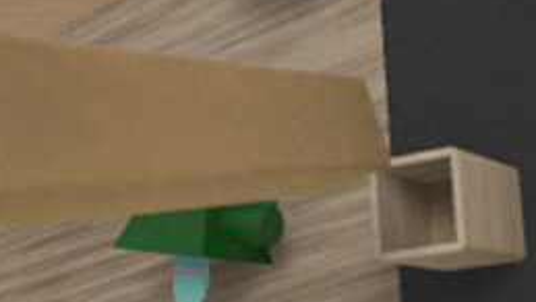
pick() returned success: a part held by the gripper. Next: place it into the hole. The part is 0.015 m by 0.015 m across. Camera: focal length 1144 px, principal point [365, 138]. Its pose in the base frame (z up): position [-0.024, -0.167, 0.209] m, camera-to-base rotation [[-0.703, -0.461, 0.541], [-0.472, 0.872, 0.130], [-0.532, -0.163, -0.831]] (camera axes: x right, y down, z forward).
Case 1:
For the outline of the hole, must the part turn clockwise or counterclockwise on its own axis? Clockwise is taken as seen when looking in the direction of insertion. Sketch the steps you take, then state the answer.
Across its tip, its midline runs from [322, 92] to [351, 181]
Matched to the hole, that would run from [329, 90] to [343, 183]
So it's rolled about 10° counterclockwise
Final answer: Clockwise

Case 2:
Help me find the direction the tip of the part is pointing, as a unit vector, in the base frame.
[0.22, -0.06, -0.97]

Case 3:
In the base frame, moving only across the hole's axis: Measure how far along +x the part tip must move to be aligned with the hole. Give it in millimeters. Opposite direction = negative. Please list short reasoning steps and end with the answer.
Move down in the image ≈ 7.7 mm, along [-0.28, 0.96, 0.00]
Move farther from the camera ≈ 1.9 mm, along [0.96, 0.28, 0.00]
x: 7.7 × -0.28 + 1.9 × 0.96 = -0.3 mm
Final answer: -0.3

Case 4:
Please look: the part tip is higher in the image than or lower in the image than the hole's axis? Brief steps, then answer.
Tip at [336, 136], hole at [415, 204]
Gap along the axis ≈ 32.2 mm
Pushed straight in, it lands at [435, 166]
Its miss has a component of 42.3 px up in the image
Scale that way ≈ 5.51 px/mm
Offset = 42.3 / 5.51 = 7.7 mm
Final answer: Higher

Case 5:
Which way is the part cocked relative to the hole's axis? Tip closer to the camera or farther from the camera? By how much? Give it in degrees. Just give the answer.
Farther, 11°

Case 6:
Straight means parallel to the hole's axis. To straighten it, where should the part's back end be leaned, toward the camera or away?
It should be leaned away from the camera.

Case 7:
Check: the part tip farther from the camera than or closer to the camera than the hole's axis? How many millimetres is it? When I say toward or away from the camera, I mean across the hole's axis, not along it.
Closer, 1.9 mm

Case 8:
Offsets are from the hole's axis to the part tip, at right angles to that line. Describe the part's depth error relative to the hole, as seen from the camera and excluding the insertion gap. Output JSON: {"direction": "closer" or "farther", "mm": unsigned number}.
{"direction": "closer", "mm": 1.9}

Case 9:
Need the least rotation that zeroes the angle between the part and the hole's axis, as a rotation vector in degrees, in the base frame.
[4, 13, 0]
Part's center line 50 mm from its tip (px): [160, 136]
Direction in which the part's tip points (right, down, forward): [0.39, 0.00, 0.92]
